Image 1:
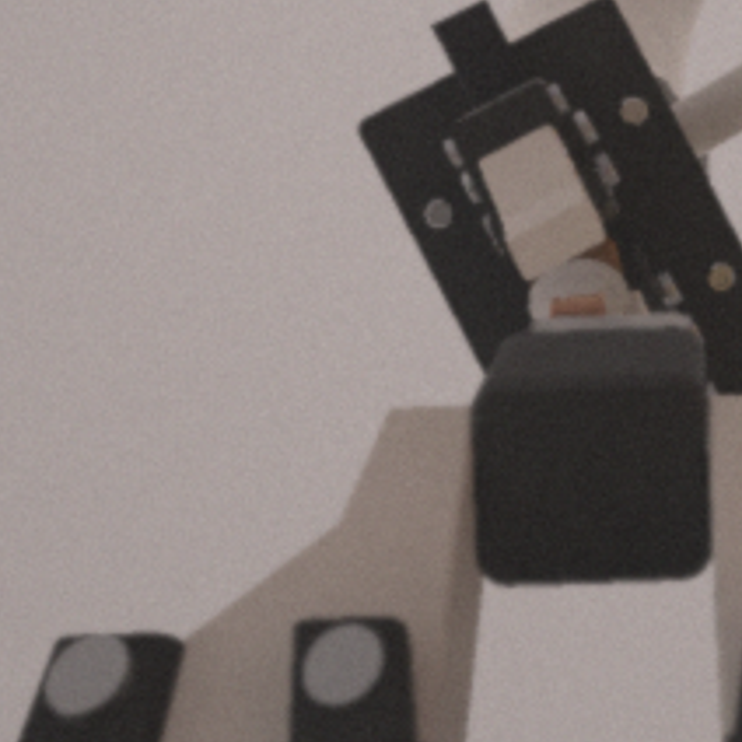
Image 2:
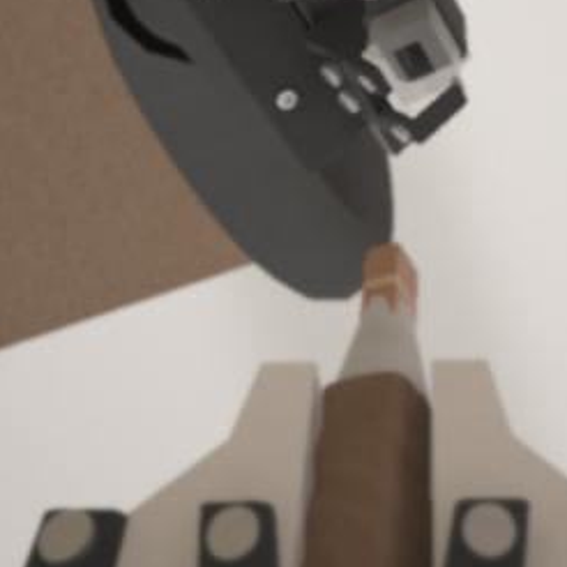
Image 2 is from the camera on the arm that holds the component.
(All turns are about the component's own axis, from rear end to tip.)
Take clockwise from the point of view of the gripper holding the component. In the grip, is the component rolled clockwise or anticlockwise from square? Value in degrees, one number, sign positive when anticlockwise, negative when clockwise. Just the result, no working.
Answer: 22

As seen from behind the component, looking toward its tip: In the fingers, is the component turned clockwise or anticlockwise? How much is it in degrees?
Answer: anticlockwise, 22°

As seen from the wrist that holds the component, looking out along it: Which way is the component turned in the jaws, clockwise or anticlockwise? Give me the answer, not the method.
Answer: anticlockwise
